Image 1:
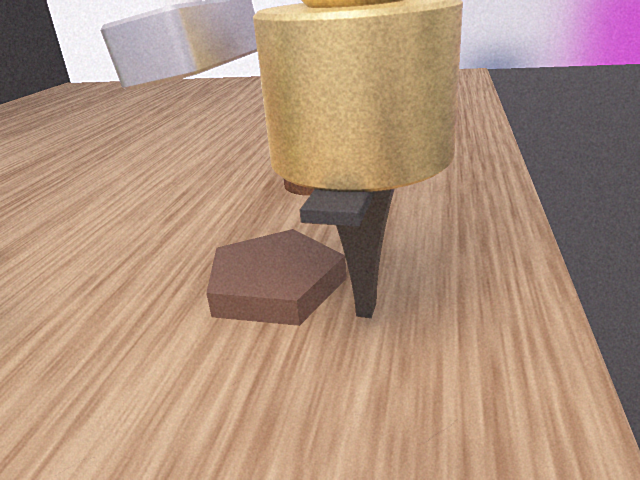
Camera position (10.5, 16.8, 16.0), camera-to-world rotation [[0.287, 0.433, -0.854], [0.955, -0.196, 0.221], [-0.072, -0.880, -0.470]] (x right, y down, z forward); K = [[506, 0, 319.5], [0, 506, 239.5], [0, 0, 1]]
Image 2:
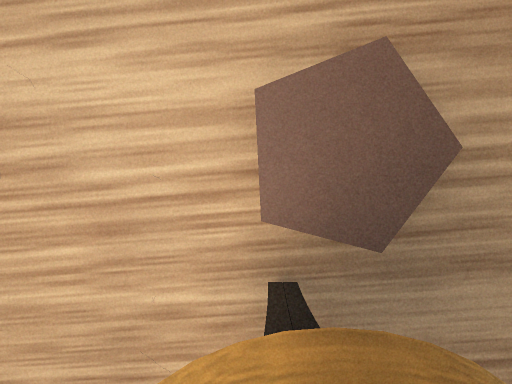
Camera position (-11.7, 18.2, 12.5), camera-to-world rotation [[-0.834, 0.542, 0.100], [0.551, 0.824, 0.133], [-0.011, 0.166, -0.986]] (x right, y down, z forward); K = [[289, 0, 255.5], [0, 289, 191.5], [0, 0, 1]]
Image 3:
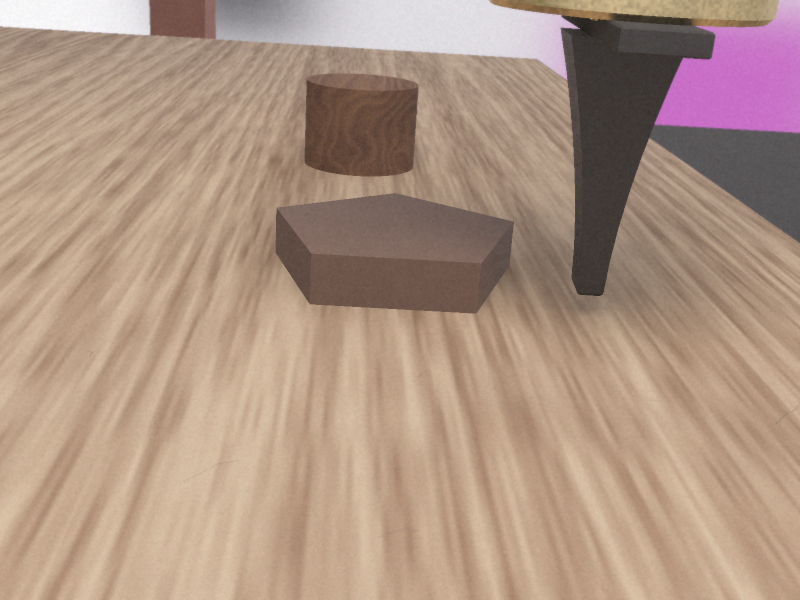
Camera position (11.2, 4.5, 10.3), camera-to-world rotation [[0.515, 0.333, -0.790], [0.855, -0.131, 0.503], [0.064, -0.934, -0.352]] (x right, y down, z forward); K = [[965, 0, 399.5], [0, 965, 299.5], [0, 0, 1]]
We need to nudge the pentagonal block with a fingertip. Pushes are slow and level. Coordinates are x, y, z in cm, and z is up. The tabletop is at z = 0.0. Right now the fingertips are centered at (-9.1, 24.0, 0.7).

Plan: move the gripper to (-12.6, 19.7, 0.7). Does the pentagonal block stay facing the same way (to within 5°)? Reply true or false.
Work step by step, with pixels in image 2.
The push goes from (282, 289) to (298, 162).
In image 2, it goes mostly up.
The center of mass is at (342, 152).
The push's line passes left of the center of mass.
Pushing up, left of the center of mass, turns it clockwise.
Answer: false
